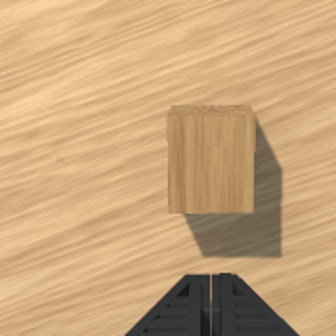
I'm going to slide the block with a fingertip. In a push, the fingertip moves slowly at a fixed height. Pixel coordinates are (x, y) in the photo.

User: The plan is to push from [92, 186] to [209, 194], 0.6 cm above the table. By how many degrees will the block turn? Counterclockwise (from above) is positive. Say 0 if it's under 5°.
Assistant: 50
